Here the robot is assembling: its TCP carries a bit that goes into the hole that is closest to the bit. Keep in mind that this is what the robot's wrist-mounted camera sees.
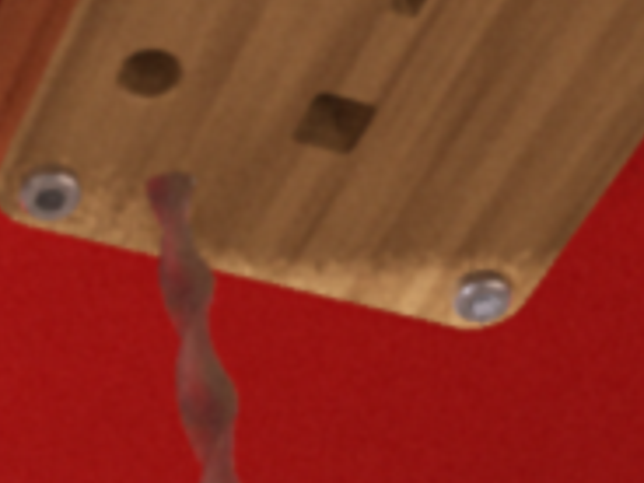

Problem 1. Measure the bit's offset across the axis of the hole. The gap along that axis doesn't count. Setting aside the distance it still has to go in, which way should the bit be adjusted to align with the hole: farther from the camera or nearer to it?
Nearer
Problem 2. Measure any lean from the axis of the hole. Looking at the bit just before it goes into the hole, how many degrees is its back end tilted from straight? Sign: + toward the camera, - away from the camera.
+3.4°
